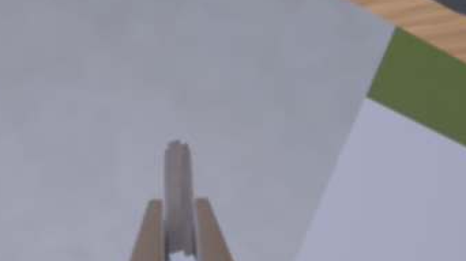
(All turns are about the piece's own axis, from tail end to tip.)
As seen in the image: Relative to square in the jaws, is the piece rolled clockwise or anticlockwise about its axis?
Anticlockwise
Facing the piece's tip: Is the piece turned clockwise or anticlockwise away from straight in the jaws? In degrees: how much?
Clockwise, 17 degrees
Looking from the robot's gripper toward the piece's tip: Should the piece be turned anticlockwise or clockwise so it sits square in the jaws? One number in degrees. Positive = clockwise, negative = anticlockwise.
17
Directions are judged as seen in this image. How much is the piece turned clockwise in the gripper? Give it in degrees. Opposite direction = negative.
-17
